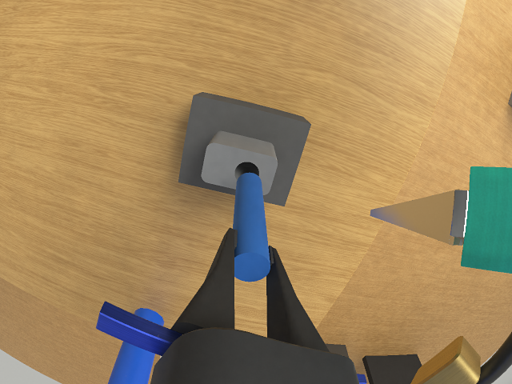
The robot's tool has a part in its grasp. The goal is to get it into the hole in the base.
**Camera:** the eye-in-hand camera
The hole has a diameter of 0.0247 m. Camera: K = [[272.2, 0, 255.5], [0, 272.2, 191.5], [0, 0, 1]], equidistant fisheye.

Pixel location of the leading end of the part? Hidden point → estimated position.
[249, 184]

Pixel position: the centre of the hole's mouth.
[246, 173]

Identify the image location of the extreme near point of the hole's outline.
[247, 161]

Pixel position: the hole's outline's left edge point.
[234, 172]

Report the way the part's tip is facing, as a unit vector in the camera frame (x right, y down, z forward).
[-0.03, -0.46, 0.89]

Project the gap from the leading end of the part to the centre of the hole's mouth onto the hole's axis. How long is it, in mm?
Unclear from this far: roughly 20 to 48 mm. A closer look would settle it.

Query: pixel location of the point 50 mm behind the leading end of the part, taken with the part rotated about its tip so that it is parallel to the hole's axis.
[247, 210]

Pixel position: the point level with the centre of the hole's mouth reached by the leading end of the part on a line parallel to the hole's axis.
[249, 173]

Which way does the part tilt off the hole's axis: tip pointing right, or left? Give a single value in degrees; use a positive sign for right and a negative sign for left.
-2

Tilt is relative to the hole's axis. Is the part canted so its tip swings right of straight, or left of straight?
Left

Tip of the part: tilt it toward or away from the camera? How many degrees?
Away, 2°

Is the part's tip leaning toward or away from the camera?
It's leaning toward the camera.

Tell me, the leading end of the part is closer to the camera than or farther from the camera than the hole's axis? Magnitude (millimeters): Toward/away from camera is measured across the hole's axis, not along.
farther, 0.2 mm

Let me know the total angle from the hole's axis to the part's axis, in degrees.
3 degrees
